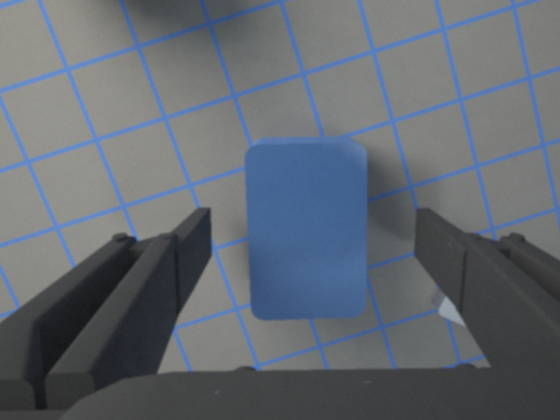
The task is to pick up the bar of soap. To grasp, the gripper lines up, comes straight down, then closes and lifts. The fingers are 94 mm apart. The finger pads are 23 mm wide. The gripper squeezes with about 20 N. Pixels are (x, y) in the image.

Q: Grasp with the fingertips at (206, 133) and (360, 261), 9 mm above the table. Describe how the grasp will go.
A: A finger hits the bar of soap on the way in.
